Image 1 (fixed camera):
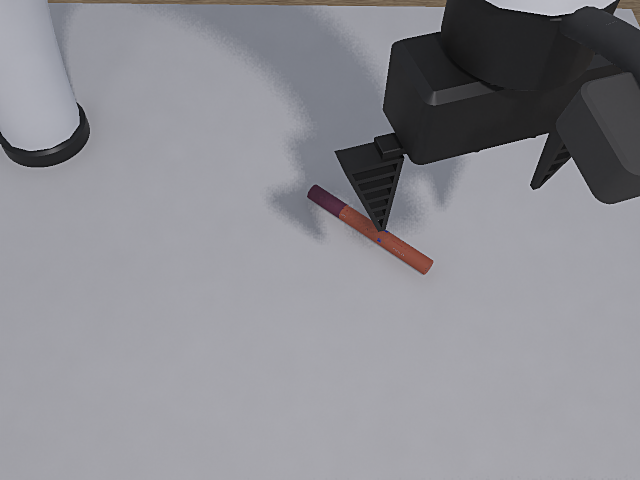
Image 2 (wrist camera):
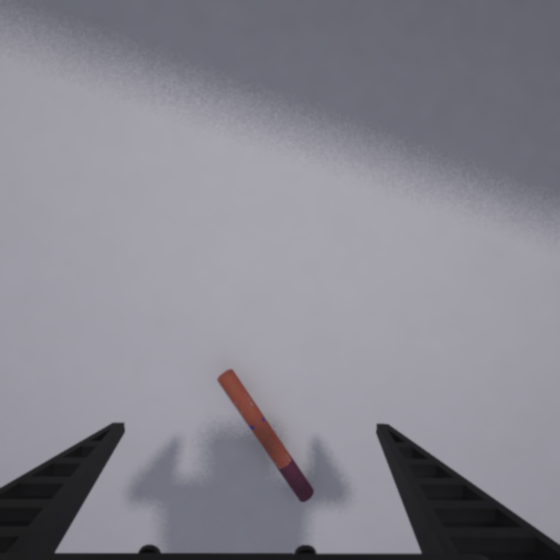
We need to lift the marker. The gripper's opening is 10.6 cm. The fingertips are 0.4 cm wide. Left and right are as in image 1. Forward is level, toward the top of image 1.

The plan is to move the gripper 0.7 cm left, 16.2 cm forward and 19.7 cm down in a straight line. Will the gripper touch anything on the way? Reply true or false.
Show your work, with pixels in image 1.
Path of the gripper's tip: (459, 207) to (396, 198)
Height above the table: 18.3 cm to -1.4 cm
After 21.6 cm, a finger hits the marker at (352, 212).
Answer: true
